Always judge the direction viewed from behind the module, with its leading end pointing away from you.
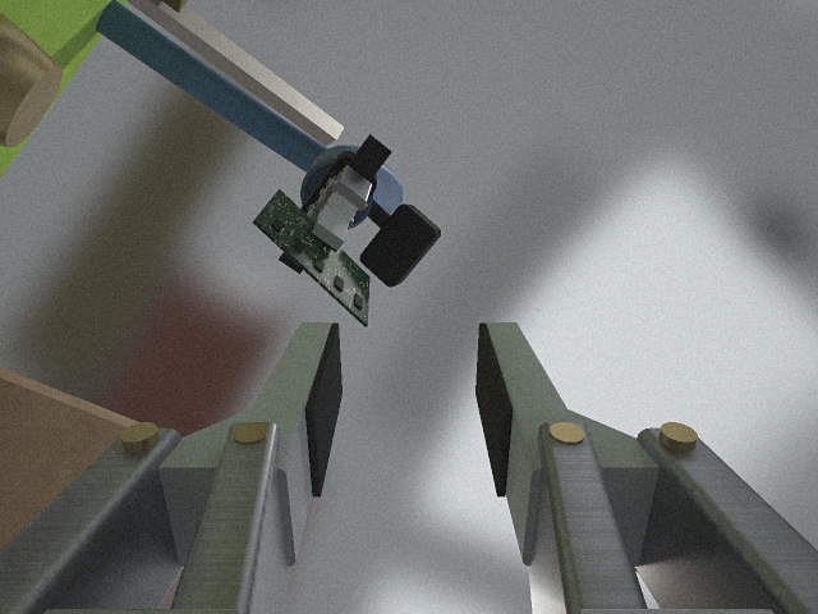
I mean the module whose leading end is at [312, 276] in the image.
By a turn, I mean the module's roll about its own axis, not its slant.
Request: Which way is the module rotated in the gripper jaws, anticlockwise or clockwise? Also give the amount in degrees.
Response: anticlockwise, 9°
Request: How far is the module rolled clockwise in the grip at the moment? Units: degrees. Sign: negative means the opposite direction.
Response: -9
